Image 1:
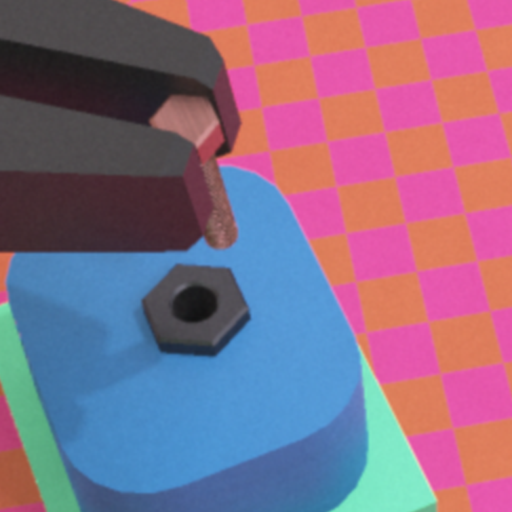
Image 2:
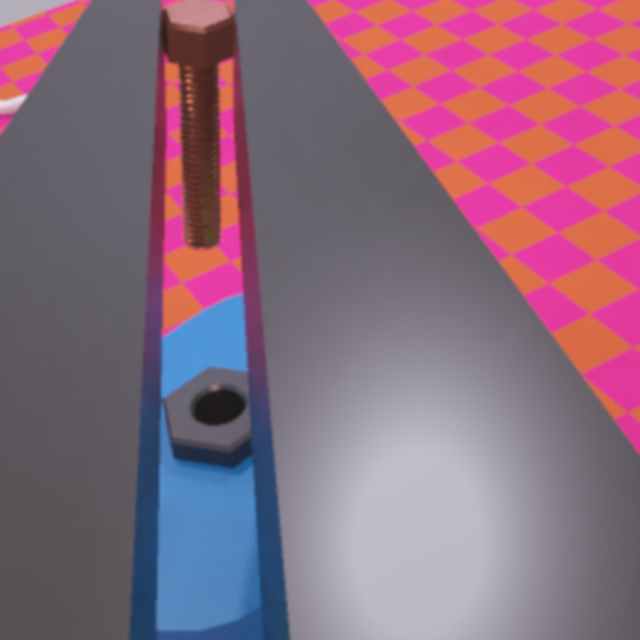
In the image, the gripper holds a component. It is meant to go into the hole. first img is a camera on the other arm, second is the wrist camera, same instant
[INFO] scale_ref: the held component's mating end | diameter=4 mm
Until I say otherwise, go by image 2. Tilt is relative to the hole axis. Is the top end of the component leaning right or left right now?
Right

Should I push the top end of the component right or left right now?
Left

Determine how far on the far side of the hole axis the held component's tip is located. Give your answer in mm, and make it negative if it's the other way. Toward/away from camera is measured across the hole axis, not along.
5.5

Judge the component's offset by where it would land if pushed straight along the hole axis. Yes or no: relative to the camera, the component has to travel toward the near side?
Yes
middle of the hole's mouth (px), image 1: [194, 302]
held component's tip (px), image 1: [221, 235]
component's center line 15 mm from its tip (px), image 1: [199, 169]
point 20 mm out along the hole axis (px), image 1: [174, 198]
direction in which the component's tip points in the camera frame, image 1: [0.07, 0.53, 0.84]
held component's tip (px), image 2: [202, 239]
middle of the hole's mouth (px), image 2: [218, 404]
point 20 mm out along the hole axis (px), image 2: [182, 249]
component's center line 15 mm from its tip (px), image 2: [199, 110]
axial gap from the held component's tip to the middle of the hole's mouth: 16.7 mm
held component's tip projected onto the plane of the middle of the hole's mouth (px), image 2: [229, 365]
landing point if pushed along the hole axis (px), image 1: [236, 320]

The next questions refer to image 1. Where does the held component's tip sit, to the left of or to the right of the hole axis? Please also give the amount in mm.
right, 4.5 mm
